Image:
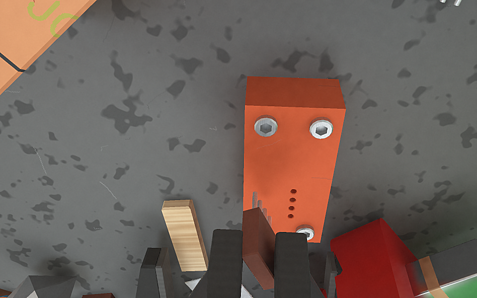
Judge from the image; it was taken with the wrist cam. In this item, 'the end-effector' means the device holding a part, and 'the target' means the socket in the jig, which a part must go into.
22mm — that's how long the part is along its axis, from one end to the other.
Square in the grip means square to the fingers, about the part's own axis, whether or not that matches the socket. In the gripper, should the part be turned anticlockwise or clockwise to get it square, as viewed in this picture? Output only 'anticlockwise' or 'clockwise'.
clockwise
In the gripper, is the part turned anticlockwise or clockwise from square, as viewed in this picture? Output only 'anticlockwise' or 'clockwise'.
anticlockwise
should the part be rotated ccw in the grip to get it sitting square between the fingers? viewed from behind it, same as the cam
no
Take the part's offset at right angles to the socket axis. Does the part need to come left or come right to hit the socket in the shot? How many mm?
Right, 8.6 mm
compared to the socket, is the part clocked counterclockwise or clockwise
counterclockwise
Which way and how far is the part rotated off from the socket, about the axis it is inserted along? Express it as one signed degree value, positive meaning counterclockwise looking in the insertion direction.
+24.0°
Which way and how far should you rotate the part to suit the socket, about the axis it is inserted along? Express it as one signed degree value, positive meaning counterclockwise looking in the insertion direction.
-24.0°
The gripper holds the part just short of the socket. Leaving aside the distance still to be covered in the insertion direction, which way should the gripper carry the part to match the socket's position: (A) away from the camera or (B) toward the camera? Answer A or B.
A
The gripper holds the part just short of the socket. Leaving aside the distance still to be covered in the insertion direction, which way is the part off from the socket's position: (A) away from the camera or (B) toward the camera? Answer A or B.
B
